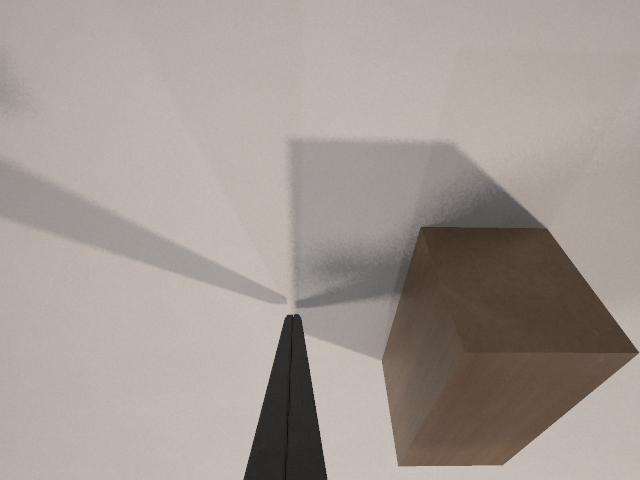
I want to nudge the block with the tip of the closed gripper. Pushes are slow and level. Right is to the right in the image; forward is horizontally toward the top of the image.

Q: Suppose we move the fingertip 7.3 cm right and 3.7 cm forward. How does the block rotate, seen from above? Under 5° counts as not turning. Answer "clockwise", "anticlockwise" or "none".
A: clockwise
